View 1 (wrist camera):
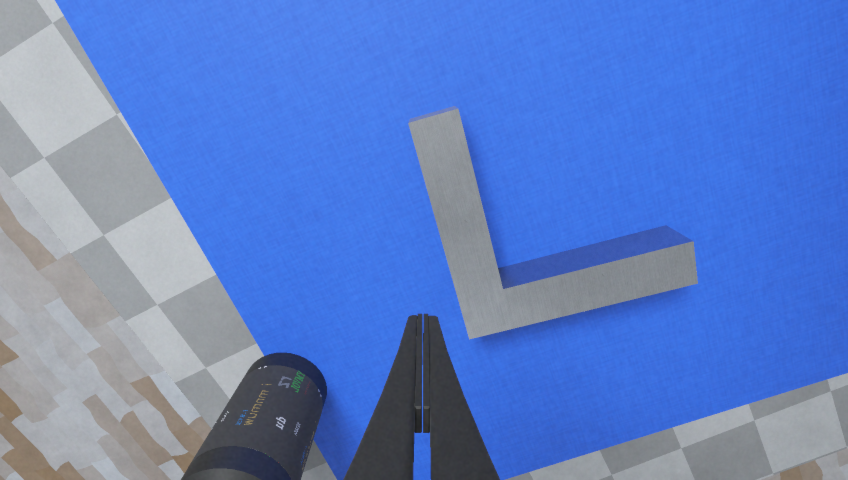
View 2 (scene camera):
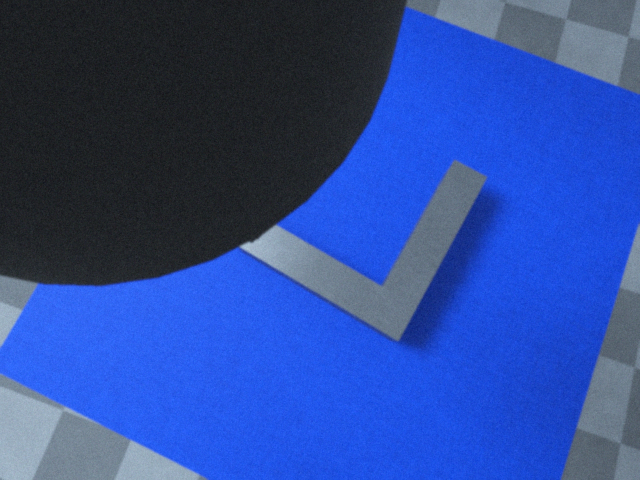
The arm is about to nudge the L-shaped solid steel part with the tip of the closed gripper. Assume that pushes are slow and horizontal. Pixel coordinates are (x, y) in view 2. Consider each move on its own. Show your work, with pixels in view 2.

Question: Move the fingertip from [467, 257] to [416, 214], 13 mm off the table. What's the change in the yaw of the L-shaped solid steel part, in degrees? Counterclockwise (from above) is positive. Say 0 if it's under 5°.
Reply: Center of mass: [373, 258]
Looking along the push, its line passes 46 mm right of the center of mass.
Pushing on the right turns it counterclockwise.
Answer: 19

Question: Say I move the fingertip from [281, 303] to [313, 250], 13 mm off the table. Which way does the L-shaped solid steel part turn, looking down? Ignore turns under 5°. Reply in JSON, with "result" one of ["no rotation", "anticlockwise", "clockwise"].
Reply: Center of mass: [373, 258]
Looking along the push, its line passes 39 mm left of the center of mass.
Pushing on the left turns it clockwise.
Answer: {"result": "clockwise"}

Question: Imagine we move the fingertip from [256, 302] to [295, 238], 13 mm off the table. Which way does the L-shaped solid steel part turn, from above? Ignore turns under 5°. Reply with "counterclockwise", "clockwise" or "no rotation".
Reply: Center of mass: [373, 258]
Looking along the push, its line passes 55 mm left of the center of mass.
Pushing on the left turns it clockwise.
Answer: clockwise

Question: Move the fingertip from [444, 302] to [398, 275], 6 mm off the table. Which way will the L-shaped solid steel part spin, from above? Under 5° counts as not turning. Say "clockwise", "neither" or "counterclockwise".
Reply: Center of mass: [373, 258]
The line of the push goes through the center of mass.
That leaves almost no lever to turn it.
Answer: neither

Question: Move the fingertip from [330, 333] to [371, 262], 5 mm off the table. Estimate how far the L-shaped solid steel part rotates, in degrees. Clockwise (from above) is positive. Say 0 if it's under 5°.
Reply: Center of mass: [373, 258]
The line of the push goes through the center of mass.
That leaves almost no lever to turn it.
Answer: 0
